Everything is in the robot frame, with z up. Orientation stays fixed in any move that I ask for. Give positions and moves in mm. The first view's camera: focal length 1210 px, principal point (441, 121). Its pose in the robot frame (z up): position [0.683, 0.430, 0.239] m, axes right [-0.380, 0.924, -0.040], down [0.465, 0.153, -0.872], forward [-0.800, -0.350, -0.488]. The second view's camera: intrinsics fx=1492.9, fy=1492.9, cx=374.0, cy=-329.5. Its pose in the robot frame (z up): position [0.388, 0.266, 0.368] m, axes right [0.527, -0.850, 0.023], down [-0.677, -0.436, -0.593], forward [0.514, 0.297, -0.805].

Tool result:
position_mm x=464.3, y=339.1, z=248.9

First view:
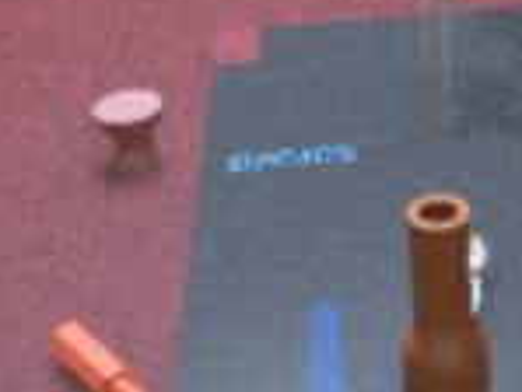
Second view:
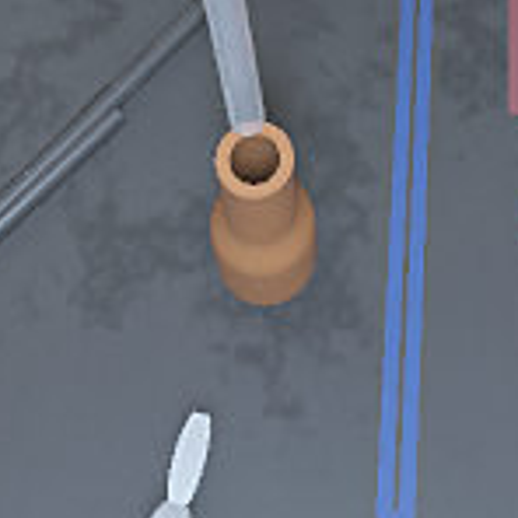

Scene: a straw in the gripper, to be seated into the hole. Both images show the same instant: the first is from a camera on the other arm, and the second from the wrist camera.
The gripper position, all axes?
x=464.3, y=339.1, z=248.9
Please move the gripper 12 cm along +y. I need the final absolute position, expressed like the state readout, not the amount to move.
x=464.3, y=459.1, z=248.9
